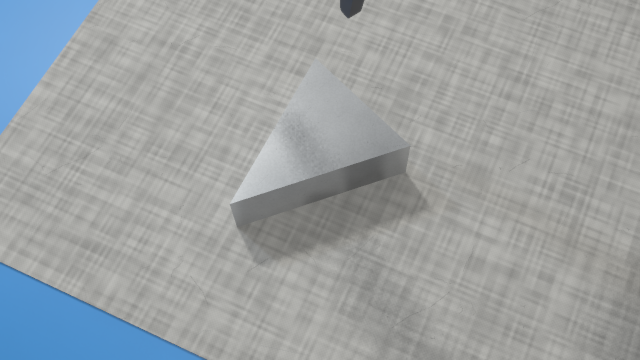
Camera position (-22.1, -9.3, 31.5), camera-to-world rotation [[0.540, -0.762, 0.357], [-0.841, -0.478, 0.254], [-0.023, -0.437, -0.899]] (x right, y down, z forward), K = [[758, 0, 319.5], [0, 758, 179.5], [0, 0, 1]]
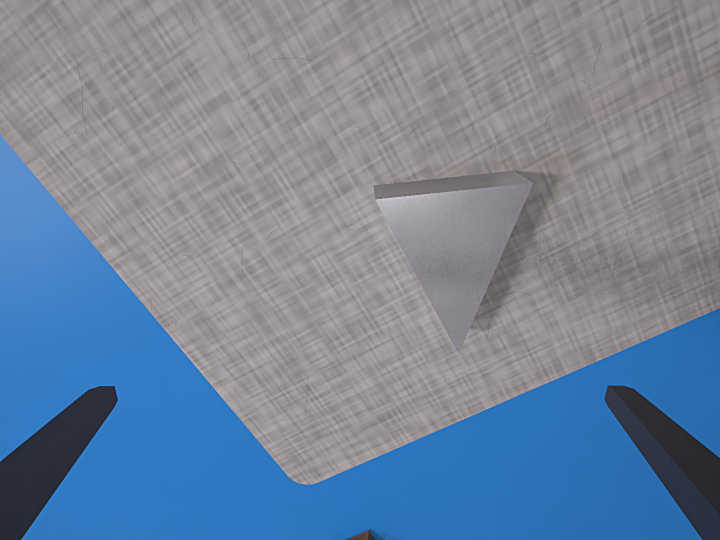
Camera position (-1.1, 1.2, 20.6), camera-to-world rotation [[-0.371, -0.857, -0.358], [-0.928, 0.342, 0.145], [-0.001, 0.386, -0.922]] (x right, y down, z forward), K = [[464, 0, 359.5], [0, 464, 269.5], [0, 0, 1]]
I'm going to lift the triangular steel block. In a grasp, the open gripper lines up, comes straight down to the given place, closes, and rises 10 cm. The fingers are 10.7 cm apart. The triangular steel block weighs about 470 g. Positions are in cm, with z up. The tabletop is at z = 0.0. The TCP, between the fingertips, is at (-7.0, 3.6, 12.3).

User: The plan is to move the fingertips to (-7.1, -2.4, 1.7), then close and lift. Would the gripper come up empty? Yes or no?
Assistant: Yes

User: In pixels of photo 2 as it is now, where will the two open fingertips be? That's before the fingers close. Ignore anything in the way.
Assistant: (366, 187) and (626, 187)

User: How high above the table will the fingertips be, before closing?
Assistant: 1.7 cm

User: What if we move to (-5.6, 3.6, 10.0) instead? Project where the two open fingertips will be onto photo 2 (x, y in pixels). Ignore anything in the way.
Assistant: (129, 295) and (552, 294)
